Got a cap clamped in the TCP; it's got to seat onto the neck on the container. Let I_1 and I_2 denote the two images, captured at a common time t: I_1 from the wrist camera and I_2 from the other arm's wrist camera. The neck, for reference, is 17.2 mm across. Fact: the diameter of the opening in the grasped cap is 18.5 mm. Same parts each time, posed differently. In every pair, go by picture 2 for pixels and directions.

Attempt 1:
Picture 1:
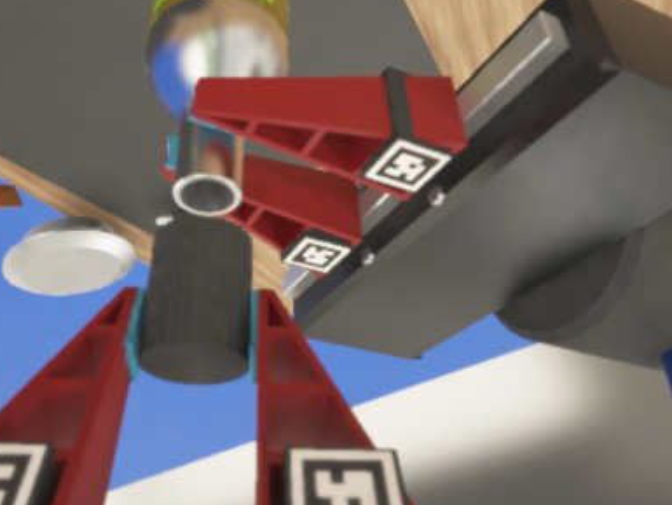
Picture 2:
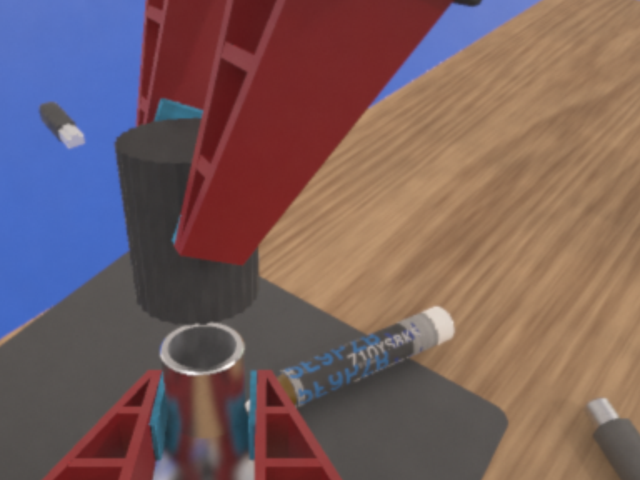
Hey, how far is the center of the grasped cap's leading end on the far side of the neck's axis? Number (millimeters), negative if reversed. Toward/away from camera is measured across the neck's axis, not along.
0.0
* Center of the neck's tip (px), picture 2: (202, 345)
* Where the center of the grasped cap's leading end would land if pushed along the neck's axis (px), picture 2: (202, 345)
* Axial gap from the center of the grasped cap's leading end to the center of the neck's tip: 13.6 mm

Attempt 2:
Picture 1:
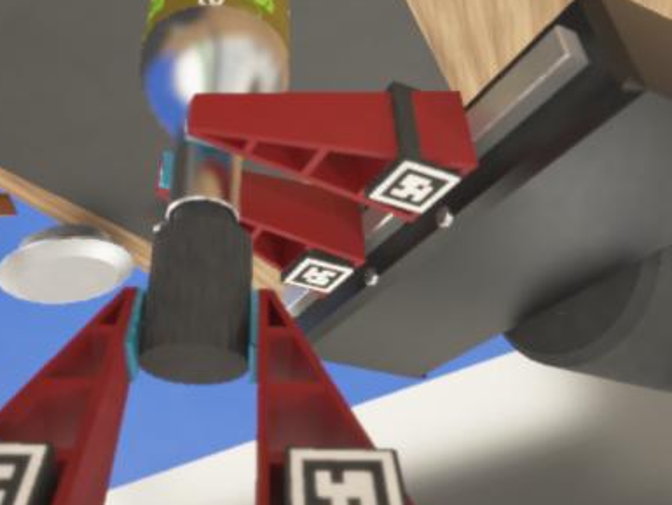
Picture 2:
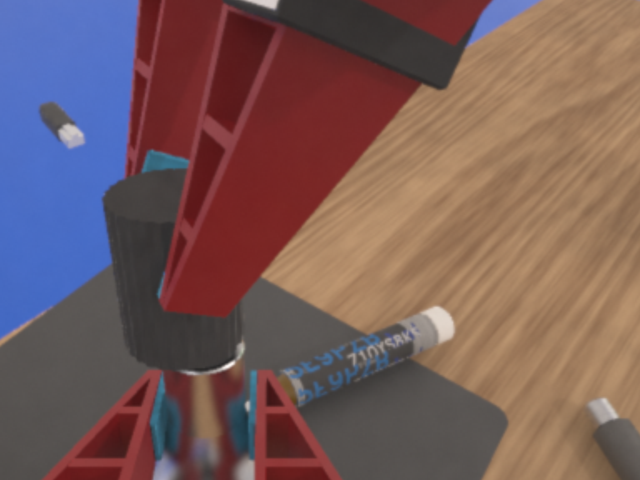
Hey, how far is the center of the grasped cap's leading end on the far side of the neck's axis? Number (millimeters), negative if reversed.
-1.1
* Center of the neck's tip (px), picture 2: (202, 345)
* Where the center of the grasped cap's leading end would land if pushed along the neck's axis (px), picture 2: (186, 350)
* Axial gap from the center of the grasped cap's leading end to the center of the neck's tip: 4.5 mm

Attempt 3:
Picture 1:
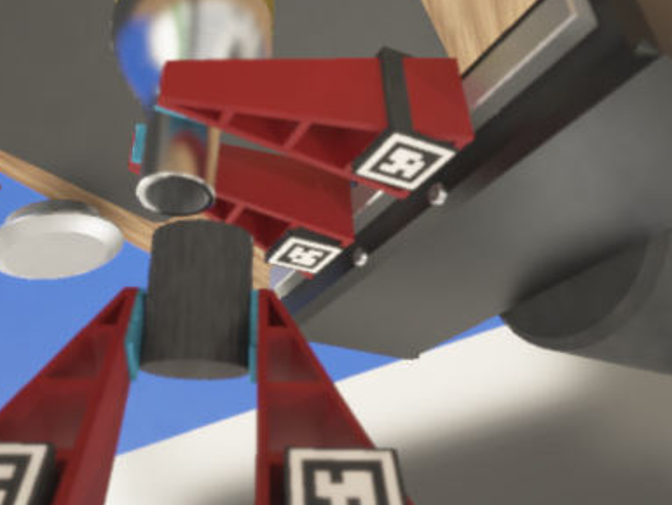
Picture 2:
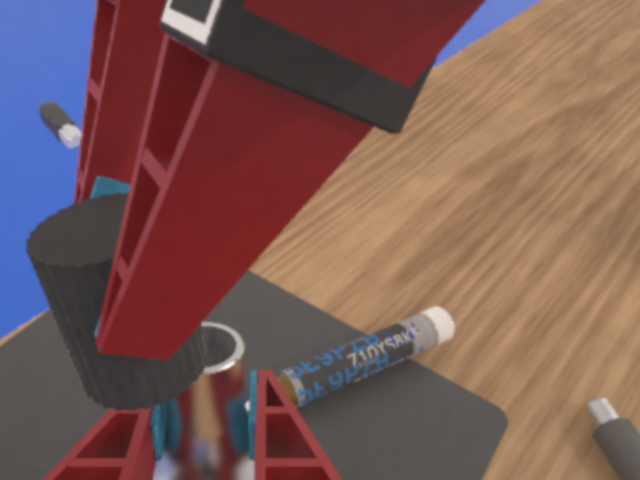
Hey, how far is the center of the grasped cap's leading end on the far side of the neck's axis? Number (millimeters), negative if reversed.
-7.8
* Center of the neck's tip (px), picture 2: (202, 345)
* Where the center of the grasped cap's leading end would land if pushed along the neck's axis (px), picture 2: (147, 378)
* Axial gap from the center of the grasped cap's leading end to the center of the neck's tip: 3.4 mm

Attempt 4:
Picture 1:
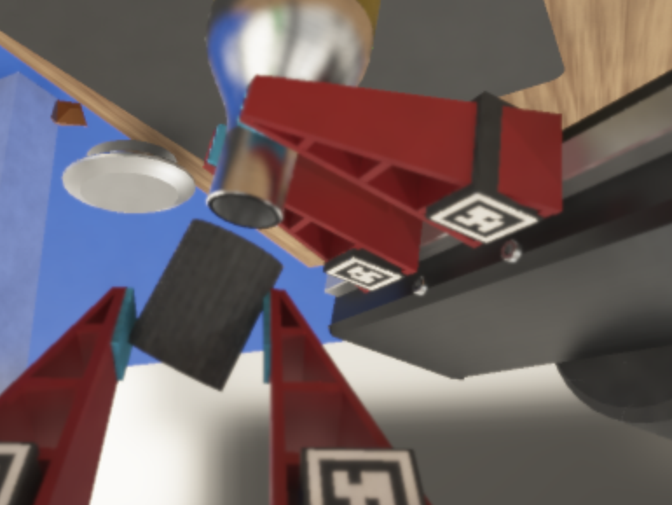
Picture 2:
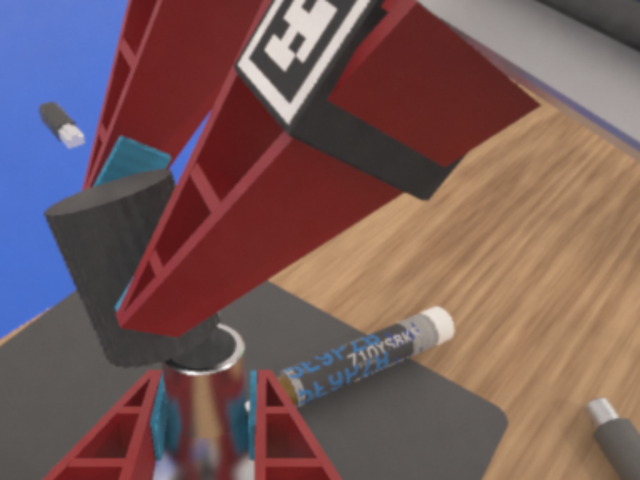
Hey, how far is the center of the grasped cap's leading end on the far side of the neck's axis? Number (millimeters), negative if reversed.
-1.1
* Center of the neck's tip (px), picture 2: (202, 345)
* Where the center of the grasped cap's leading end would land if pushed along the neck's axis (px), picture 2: (166, 353)
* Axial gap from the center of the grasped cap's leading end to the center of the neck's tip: 4.7 mm
